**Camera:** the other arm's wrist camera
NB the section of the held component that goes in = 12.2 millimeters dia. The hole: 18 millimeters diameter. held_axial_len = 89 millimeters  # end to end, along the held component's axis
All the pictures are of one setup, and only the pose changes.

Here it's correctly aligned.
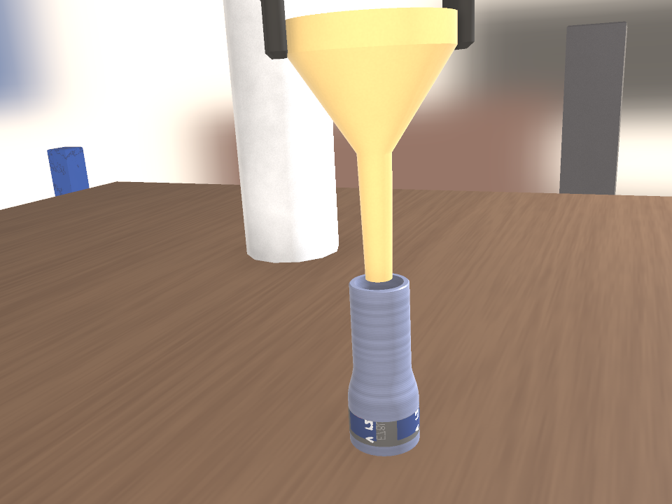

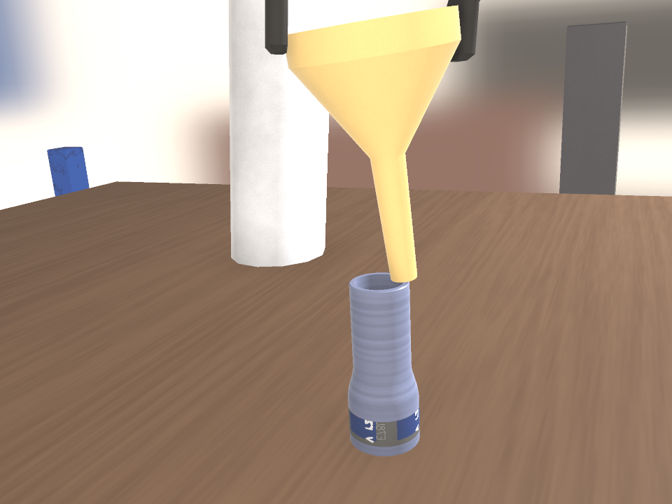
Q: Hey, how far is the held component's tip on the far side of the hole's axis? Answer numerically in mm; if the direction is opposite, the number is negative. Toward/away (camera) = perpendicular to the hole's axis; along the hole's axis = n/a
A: 2
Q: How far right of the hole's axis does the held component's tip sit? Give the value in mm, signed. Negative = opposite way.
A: 9
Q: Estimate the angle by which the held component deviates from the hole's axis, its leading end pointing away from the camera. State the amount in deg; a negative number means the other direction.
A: 3
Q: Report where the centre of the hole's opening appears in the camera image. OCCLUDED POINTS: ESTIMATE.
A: [379, 281]
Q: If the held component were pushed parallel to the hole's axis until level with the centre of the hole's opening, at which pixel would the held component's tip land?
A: [404, 279]
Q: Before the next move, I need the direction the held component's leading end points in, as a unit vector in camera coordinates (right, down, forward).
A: [0.16, 0.93, 0.32]

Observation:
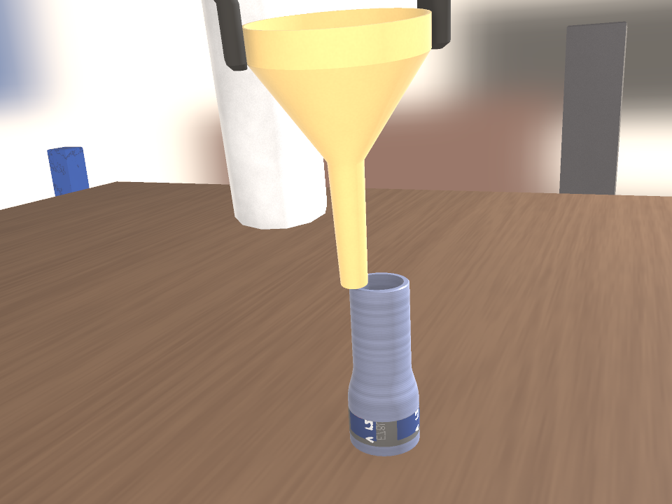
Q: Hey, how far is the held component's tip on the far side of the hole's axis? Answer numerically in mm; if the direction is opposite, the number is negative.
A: -4
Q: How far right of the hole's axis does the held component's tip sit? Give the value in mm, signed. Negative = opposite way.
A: -9
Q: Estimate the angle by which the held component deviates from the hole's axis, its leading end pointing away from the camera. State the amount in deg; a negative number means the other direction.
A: 9
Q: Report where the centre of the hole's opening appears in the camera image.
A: [379, 281]
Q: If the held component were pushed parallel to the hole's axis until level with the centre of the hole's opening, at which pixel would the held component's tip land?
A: [354, 286]
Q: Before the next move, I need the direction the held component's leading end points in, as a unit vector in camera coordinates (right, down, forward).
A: [0.07, 0.90, 0.43]

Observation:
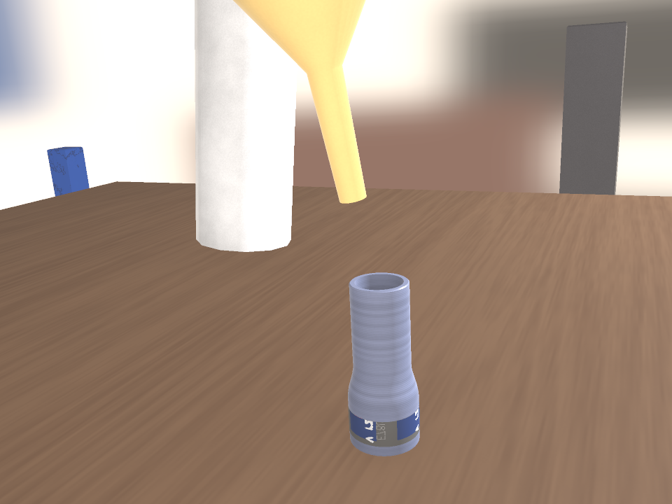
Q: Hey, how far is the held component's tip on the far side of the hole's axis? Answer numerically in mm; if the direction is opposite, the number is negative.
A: 3
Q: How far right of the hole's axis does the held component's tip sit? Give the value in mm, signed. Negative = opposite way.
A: -8
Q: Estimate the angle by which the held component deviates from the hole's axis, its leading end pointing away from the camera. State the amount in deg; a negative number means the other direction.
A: 4
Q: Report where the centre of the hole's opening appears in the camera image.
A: [379, 281]
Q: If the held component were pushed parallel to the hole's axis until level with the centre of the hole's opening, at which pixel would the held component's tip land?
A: [356, 280]
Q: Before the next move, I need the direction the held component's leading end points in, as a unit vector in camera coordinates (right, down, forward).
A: [0.22, 0.92, 0.32]

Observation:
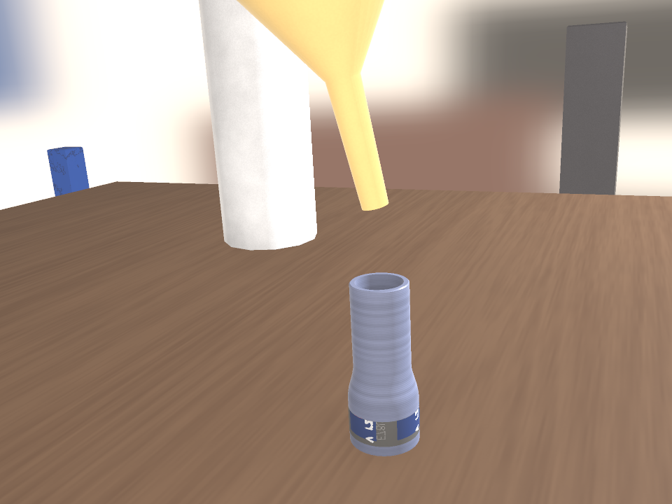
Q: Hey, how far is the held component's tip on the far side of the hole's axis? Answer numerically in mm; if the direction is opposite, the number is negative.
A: 2
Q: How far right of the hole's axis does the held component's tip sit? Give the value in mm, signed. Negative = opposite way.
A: 0
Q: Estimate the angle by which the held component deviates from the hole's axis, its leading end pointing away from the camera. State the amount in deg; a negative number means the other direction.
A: 2
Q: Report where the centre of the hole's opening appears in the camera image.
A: [379, 281]
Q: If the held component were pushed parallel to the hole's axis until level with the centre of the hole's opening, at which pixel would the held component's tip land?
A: [378, 280]
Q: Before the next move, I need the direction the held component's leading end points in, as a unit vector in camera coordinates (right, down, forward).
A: [0.26, 0.92, 0.29]

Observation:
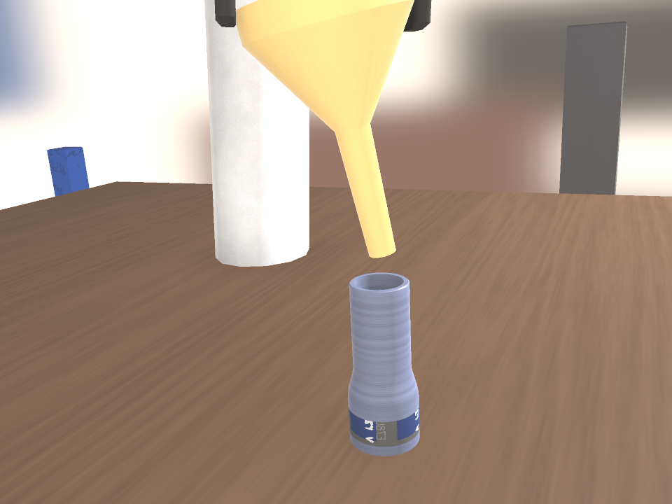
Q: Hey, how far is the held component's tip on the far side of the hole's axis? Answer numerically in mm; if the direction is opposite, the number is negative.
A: -1
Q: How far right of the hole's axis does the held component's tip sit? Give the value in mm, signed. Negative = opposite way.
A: 2
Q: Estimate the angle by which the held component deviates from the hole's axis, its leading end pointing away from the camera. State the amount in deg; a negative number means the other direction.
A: 3
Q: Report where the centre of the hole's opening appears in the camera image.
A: [379, 281]
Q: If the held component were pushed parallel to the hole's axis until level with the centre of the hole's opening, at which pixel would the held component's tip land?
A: [383, 282]
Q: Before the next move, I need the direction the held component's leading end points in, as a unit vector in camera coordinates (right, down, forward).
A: [0.24, 0.92, 0.30]

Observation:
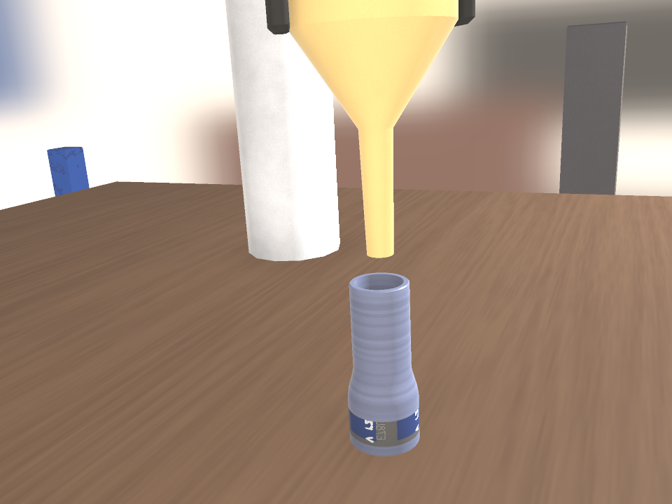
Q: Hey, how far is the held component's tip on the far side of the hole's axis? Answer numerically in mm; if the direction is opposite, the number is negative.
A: 4
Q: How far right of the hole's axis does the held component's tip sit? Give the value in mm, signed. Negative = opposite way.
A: 1
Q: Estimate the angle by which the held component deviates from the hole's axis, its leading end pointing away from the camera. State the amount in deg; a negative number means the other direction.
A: 0
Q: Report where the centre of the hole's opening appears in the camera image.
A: [379, 281]
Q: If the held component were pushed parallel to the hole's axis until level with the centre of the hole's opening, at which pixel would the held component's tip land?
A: [381, 278]
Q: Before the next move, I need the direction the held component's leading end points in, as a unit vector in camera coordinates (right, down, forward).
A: [0.05, 0.96, 0.28]

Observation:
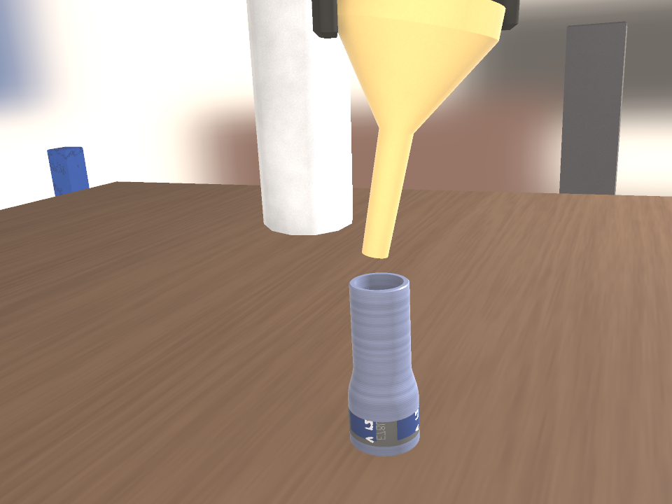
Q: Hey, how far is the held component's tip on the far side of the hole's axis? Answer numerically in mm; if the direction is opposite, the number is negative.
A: 6
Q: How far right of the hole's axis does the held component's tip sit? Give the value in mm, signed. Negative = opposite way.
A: -1
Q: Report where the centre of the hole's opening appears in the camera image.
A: [379, 281]
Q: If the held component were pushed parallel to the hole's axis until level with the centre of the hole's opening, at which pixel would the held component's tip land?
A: [375, 276]
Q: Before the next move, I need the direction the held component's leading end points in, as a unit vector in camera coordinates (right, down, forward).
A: [-0.15, 0.95, 0.28]
